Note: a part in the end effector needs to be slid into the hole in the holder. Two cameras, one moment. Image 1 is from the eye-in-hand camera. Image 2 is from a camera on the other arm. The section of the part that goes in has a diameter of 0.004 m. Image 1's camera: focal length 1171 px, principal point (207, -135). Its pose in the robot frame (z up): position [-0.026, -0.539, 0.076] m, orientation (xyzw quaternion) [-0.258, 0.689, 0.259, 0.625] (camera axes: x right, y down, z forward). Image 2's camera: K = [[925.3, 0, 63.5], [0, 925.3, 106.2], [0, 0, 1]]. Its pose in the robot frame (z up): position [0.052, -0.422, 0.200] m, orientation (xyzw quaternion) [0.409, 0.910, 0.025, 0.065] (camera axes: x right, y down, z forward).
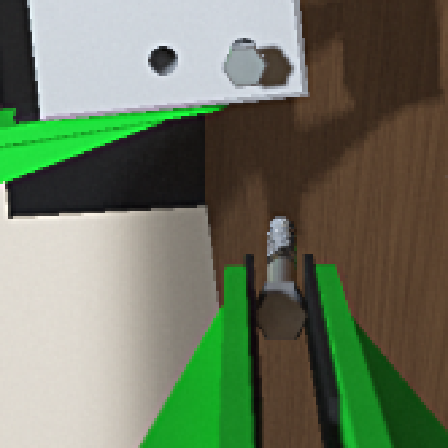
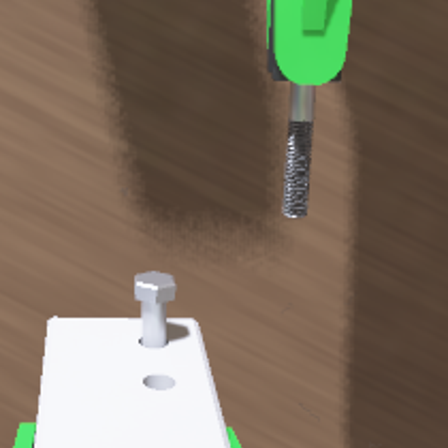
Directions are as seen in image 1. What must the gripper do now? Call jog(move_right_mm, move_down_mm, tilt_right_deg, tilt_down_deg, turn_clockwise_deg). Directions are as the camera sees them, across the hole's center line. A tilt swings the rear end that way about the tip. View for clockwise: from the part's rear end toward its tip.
jog(-18.4, -20.4, 3, 0, 0)
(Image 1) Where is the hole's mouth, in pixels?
(163, 60)
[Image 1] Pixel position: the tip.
(282, 229)
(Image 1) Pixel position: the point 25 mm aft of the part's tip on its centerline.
(281, 301)
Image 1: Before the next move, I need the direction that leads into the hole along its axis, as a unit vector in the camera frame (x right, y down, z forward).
[0.02, -0.04, 1.00]
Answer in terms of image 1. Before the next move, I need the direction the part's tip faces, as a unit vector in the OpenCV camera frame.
[0.07, -0.05, 1.00]
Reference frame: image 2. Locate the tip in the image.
(294, 214)
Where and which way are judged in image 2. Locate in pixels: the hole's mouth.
(159, 382)
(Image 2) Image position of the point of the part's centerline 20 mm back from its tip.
(302, 92)
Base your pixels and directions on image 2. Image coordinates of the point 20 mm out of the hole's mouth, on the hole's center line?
(162, 252)
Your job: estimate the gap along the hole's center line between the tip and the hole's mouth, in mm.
20.7 mm
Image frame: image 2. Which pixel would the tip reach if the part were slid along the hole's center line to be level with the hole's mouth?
(288, 335)
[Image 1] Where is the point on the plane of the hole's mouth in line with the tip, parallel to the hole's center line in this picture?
(276, 184)
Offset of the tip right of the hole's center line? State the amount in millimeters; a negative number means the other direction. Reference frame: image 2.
19.3
